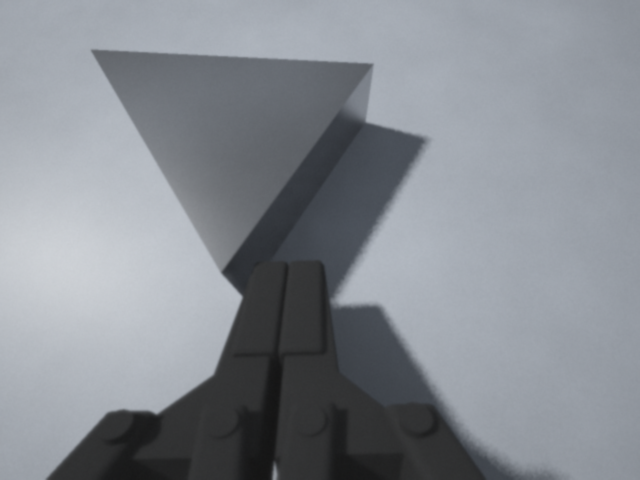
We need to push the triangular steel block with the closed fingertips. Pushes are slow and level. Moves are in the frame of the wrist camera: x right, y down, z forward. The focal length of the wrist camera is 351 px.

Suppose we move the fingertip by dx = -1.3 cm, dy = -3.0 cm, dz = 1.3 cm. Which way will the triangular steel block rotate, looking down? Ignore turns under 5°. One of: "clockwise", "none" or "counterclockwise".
clockwise

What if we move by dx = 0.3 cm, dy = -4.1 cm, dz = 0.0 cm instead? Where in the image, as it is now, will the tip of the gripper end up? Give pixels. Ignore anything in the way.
[304, 138]

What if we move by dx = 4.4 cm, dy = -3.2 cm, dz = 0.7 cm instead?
[448, 179]

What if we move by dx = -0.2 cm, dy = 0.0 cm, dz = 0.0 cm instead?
[284, 293]

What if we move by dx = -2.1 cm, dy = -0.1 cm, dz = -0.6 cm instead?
[203, 290]
